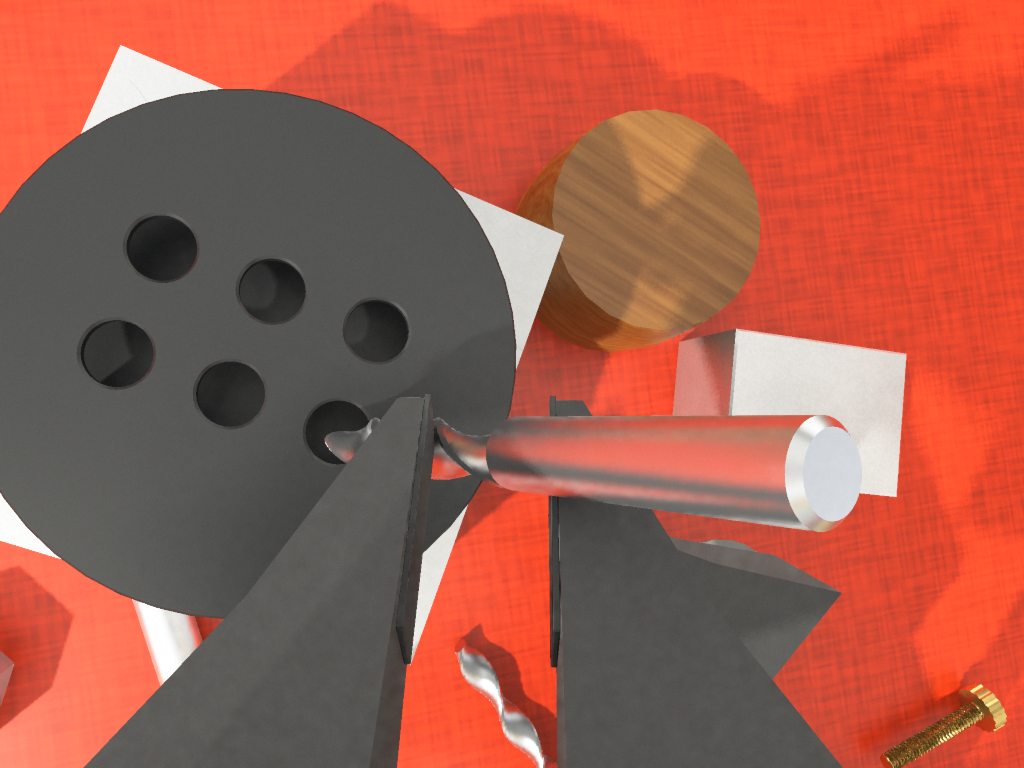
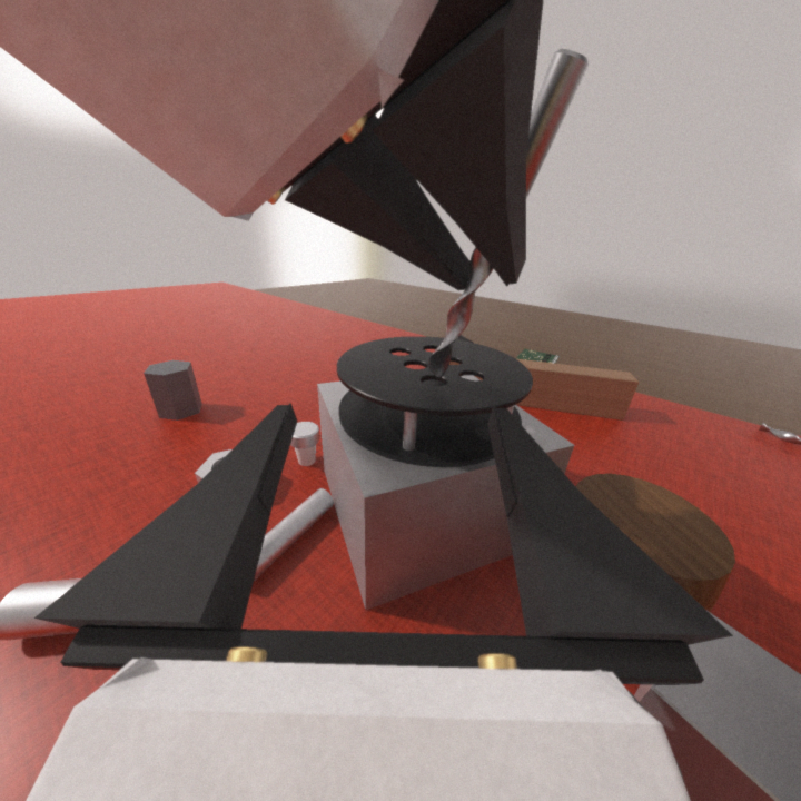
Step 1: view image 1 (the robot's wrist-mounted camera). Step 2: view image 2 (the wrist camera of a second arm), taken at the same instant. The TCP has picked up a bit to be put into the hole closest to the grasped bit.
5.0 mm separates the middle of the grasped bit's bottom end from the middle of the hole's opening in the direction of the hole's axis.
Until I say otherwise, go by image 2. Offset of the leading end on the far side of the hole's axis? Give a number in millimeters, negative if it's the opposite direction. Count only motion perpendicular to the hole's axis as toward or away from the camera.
-2.2
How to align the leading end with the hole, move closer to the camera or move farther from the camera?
farther
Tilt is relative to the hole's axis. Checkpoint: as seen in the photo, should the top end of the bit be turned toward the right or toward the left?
left
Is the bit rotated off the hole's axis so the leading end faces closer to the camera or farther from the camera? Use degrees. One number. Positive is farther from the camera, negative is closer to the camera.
13.5
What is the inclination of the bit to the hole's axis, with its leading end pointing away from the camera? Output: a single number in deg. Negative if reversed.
13.5
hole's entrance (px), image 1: (338, 432)
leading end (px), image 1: (348, 442)
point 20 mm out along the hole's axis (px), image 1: (340, 433)
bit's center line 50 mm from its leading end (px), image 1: (510, 453)
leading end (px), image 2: (435, 371)
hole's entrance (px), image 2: (434, 380)
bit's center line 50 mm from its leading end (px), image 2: (489, 246)
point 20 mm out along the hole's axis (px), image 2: (438, 333)
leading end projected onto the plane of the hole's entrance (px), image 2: (434, 382)
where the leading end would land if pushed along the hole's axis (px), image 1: (347, 441)
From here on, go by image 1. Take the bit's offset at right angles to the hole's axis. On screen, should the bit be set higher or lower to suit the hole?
higher
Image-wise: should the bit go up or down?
Up
